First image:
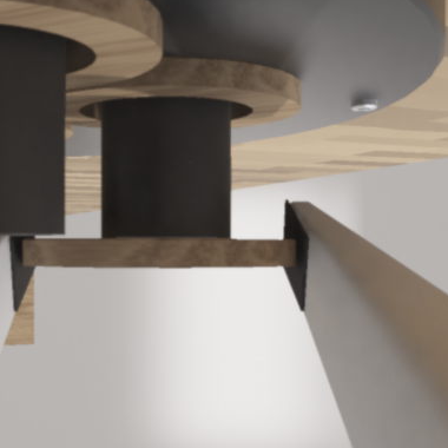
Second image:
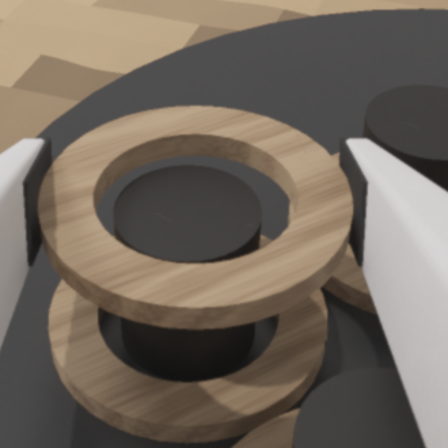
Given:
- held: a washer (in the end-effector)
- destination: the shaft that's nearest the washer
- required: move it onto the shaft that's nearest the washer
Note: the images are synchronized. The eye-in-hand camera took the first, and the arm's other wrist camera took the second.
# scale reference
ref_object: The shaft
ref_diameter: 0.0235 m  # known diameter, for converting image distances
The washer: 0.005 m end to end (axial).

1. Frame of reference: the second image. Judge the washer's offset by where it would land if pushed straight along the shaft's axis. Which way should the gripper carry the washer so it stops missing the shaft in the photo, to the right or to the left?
It should carry it to the left.

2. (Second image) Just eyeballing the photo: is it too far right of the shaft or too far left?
It's too far right.

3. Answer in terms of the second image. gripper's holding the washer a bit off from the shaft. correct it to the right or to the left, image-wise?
to the left

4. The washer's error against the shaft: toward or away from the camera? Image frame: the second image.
Toward

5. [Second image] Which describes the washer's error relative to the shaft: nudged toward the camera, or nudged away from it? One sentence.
It's nudged toward the camera.

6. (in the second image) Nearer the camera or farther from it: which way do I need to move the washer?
Farther from it.
